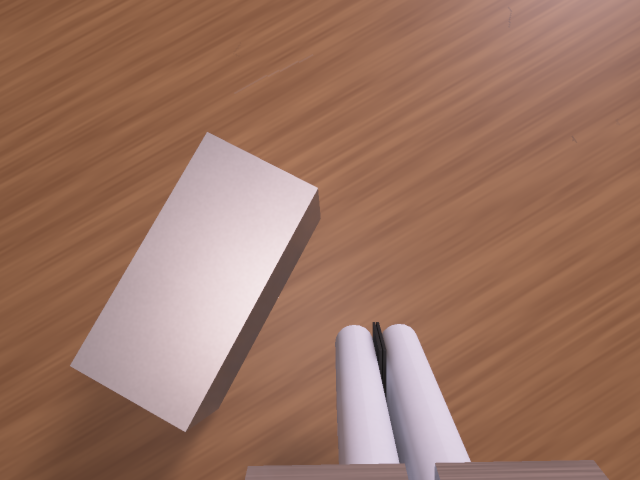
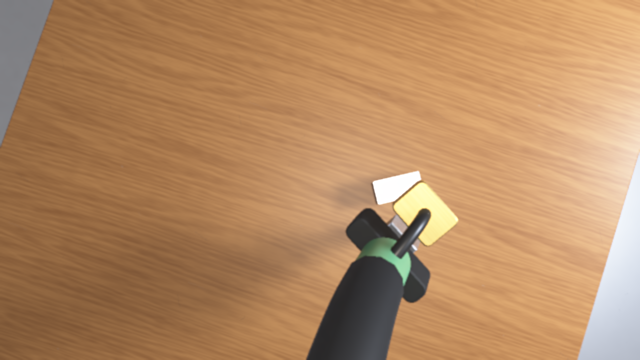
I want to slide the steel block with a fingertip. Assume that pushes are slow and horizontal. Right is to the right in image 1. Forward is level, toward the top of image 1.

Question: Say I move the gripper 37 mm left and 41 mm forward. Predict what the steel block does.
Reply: It slides, and turns counterclockwise by about 35° (seen from above).

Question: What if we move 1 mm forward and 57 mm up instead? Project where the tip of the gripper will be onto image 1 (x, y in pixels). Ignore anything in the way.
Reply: (415, 393)

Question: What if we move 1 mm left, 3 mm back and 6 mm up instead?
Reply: (374, 387)

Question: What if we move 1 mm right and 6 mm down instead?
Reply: (379, 368)

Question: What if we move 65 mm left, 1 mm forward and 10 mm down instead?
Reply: (109, 362)
